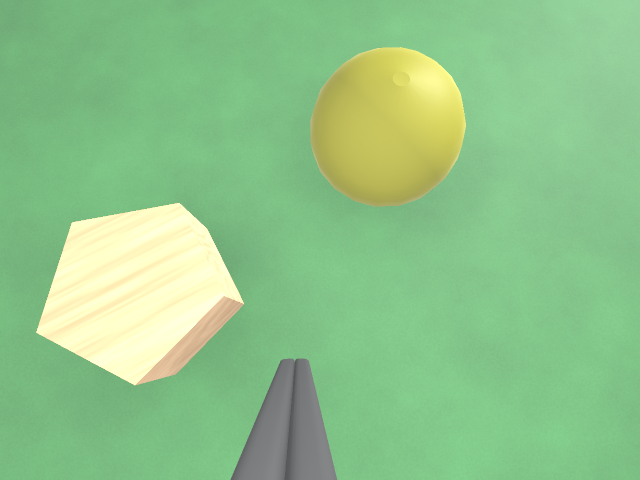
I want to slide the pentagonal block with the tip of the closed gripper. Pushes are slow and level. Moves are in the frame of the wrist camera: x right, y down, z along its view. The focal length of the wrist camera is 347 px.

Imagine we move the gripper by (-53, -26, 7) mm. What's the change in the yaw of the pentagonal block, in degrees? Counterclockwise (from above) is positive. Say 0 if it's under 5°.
0

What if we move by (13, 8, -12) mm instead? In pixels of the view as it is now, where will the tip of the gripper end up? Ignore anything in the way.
(331, 406)

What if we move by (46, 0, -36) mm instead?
(450, 416)
